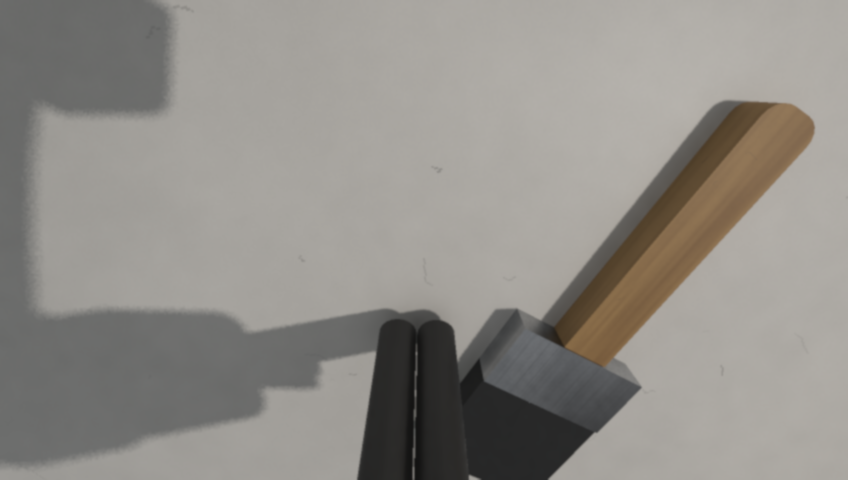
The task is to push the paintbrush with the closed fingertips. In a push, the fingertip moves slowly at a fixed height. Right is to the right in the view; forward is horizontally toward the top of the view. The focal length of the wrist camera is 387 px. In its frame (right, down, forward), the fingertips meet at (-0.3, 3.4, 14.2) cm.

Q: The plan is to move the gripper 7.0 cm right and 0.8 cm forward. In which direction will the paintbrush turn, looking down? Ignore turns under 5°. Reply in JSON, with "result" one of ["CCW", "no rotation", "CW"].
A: {"result": "CW"}

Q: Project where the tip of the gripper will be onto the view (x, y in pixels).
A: (611, 313)

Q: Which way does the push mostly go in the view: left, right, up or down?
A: right
